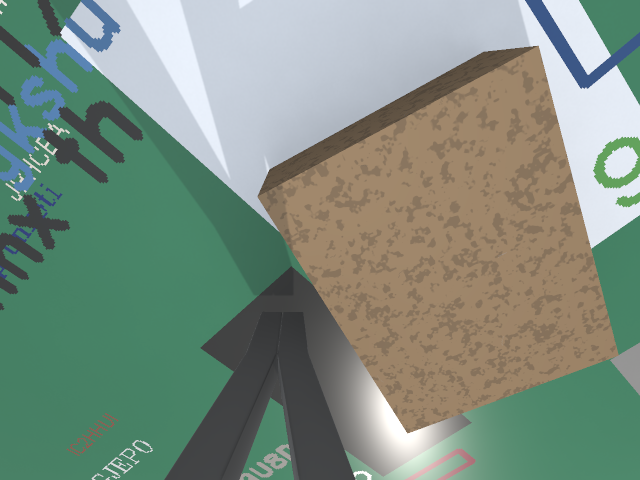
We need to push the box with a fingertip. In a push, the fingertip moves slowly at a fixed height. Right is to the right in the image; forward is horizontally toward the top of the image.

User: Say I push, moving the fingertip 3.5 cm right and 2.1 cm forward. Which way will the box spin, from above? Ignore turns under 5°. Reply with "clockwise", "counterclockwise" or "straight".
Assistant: straight
